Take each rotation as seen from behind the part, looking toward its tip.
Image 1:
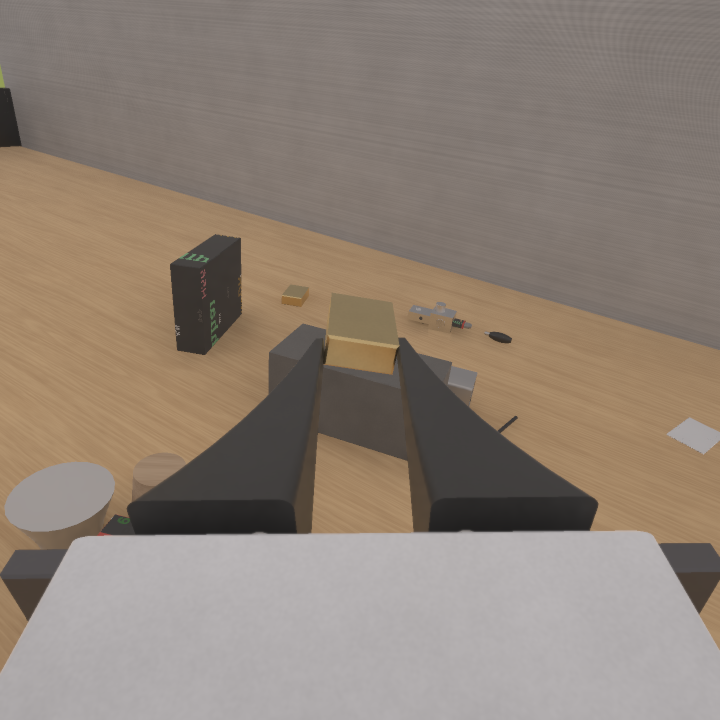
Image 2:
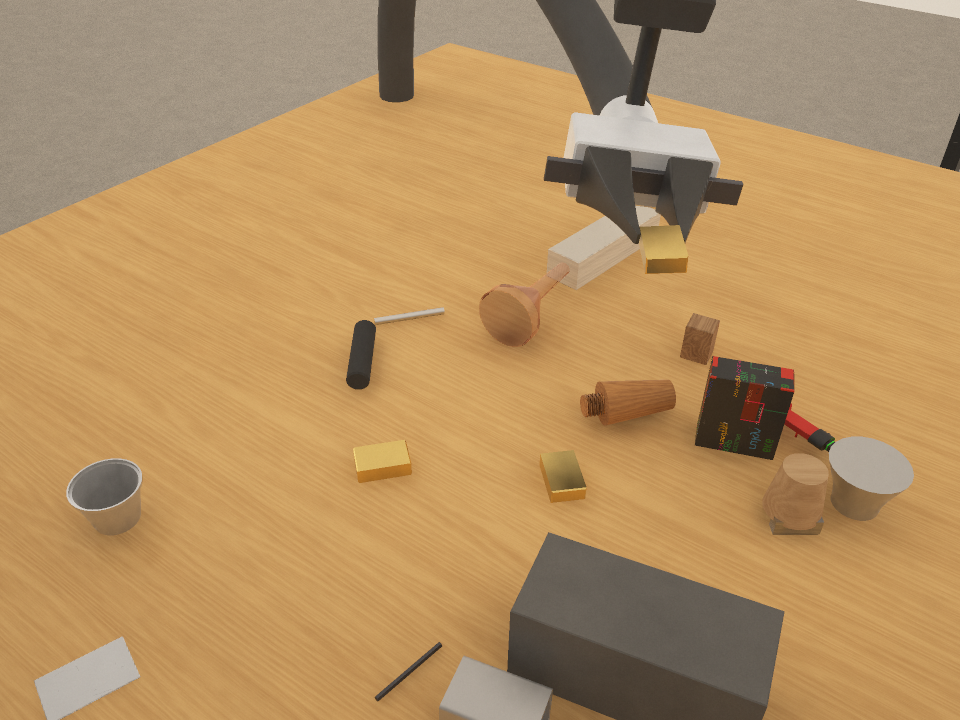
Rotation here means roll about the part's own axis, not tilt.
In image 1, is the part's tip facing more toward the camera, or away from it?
away

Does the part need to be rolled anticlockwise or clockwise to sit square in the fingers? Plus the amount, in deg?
anticlockwise, 11°

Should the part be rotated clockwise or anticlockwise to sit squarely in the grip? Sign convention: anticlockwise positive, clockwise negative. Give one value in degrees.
11
